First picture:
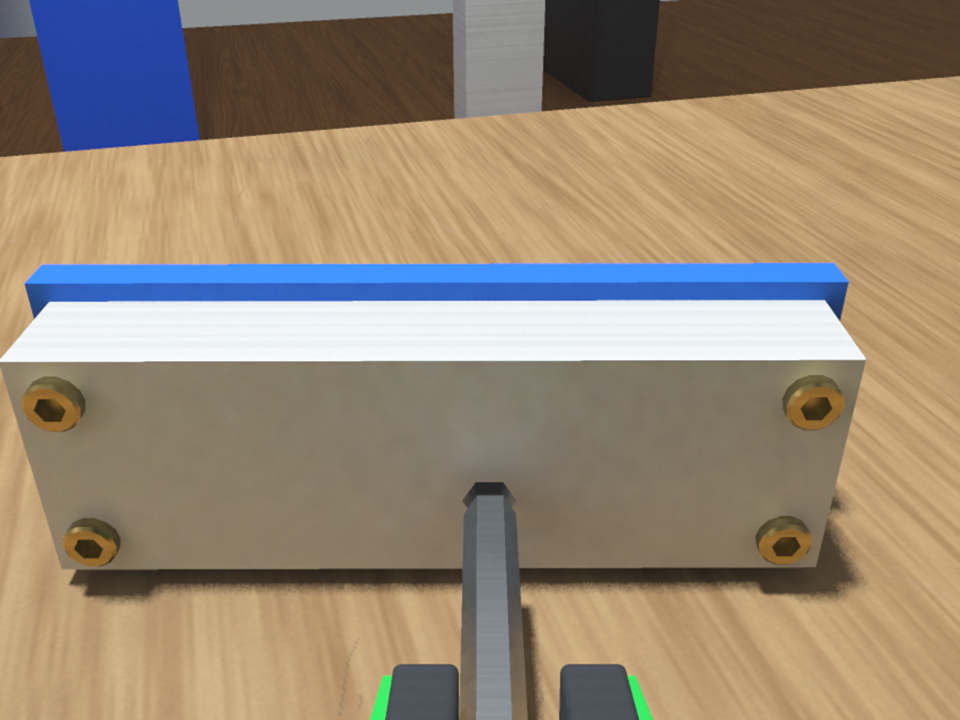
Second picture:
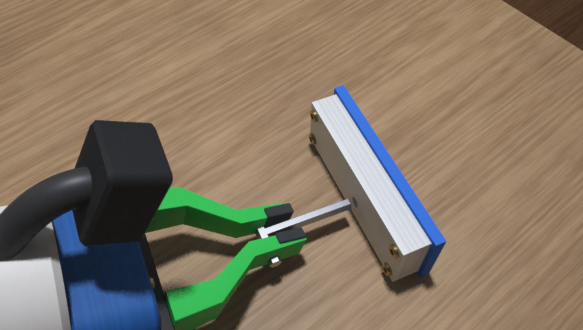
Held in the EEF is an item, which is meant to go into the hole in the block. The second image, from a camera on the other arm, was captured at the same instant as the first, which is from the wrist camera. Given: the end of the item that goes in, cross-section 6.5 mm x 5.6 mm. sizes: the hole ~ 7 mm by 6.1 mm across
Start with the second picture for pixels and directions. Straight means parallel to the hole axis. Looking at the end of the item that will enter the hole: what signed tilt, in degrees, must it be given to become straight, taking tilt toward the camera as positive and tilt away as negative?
2°
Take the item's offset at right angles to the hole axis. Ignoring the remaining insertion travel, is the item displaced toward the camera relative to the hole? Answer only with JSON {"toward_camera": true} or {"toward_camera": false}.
{"toward_camera": true}
